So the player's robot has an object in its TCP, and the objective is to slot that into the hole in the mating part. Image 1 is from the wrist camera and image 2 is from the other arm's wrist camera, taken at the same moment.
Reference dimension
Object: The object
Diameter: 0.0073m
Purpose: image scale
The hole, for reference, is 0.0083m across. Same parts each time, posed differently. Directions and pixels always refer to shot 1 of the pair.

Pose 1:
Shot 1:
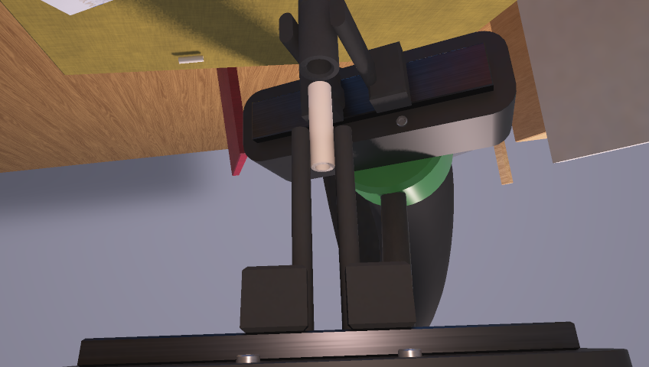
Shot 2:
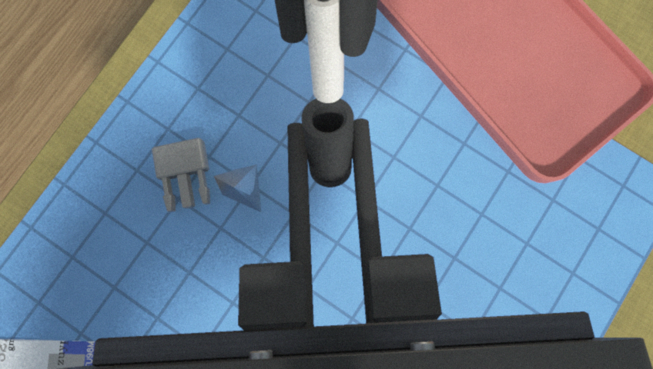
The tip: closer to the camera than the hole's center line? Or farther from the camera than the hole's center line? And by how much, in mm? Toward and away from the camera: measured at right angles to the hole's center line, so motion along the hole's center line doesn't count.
closer, 2 mm

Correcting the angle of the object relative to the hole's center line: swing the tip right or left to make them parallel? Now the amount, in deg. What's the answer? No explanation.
0°
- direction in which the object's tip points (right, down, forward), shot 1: [-0.04, -0.93, 0.36]

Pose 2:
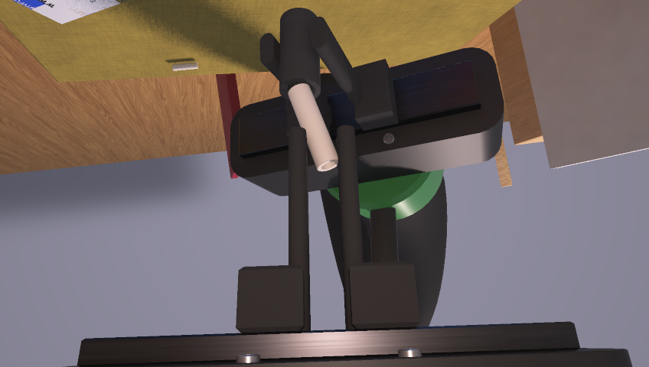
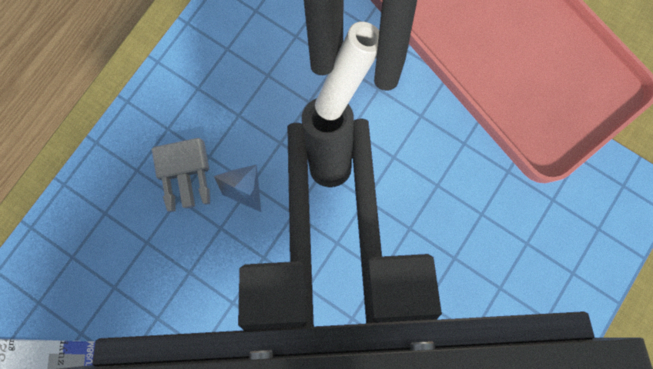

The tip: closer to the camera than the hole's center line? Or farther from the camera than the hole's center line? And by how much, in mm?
closer, 2 mm

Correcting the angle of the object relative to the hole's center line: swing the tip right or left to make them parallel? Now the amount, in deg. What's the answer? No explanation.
right, 18°
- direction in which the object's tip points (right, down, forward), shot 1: [-0.34, -0.88, 0.34]

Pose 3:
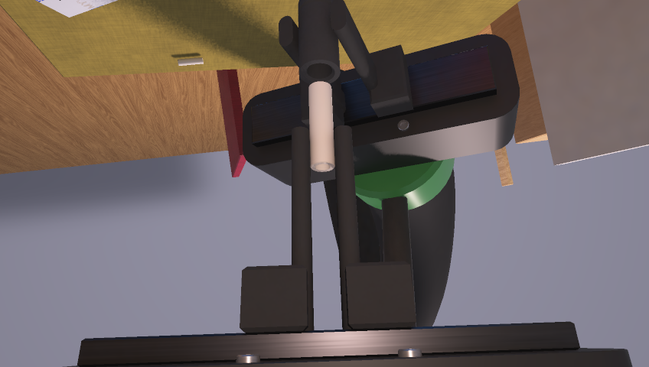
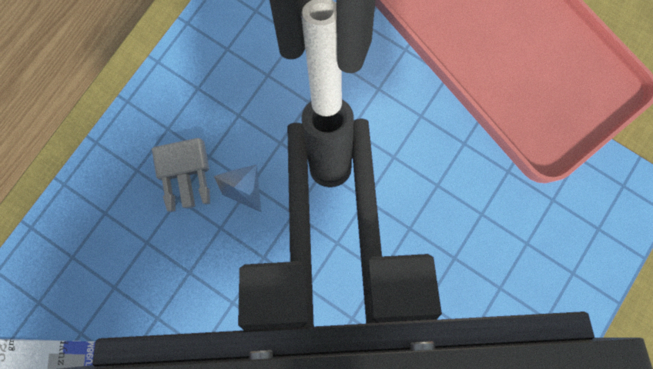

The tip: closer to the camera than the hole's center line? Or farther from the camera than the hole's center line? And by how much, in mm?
0 mm

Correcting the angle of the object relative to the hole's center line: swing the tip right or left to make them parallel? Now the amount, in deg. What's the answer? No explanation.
0°
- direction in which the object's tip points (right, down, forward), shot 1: [-0.03, -0.93, 0.37]

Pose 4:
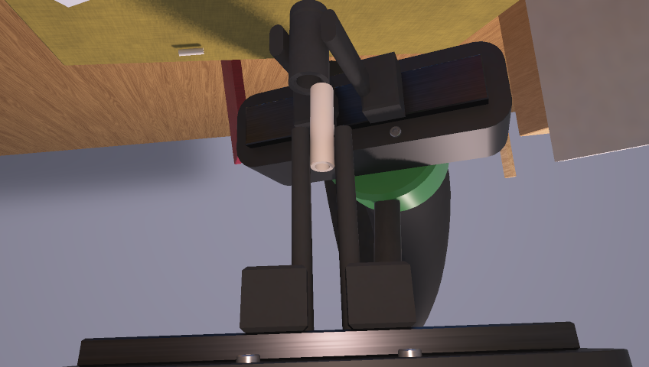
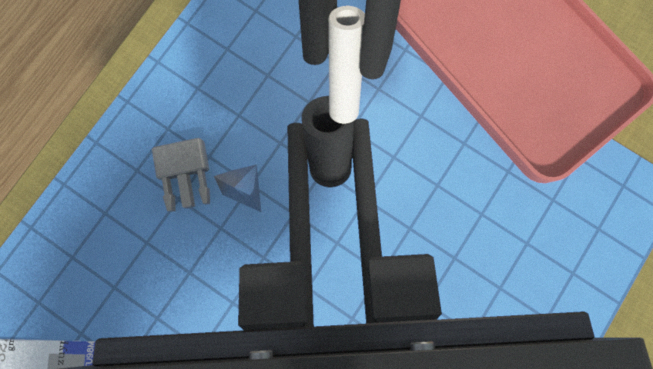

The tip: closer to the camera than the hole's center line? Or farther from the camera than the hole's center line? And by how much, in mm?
closer, 1 mm

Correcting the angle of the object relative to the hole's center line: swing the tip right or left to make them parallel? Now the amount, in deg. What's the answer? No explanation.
0°
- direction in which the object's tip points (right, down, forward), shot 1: [-0.01, -0.91, 0.41]
